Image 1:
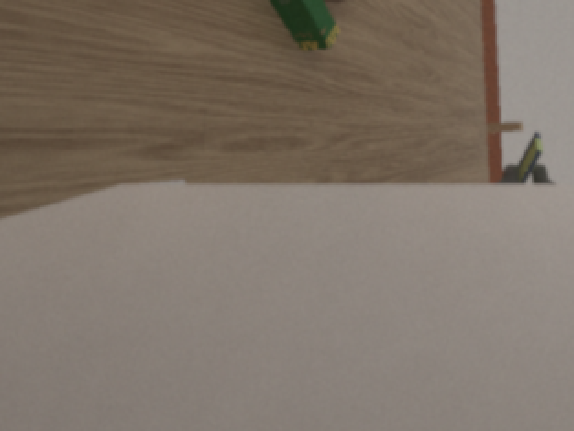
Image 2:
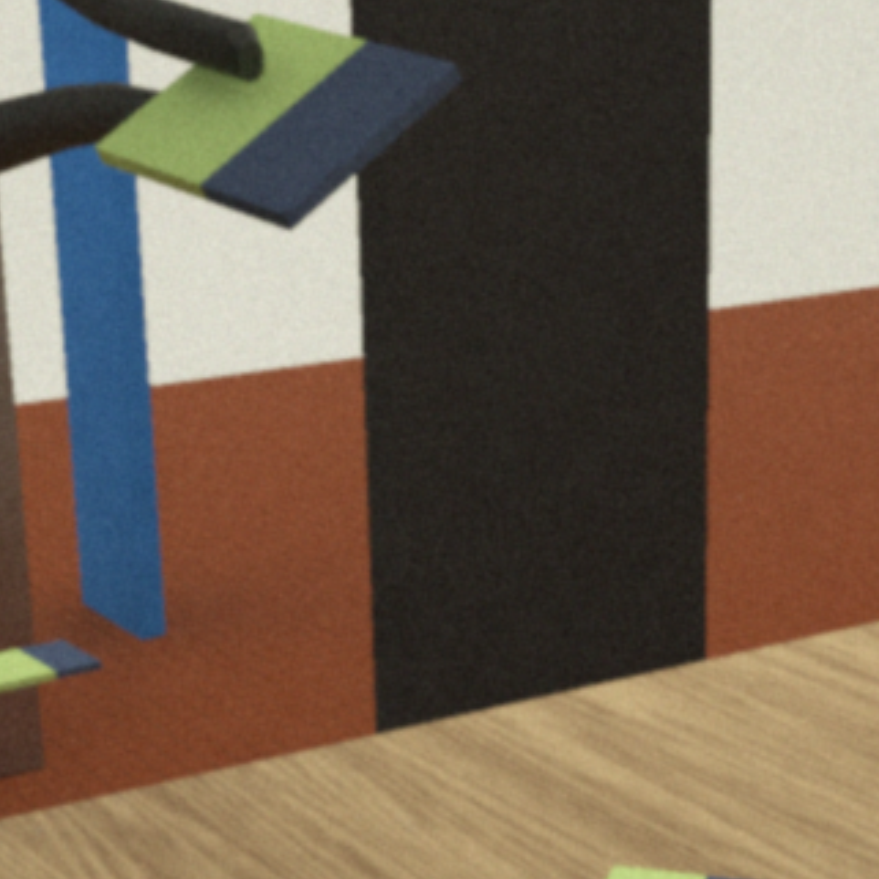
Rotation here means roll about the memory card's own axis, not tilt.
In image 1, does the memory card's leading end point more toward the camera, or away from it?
away

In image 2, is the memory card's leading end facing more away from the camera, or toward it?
toward

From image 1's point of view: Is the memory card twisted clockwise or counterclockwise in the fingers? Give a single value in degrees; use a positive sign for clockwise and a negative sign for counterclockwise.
27
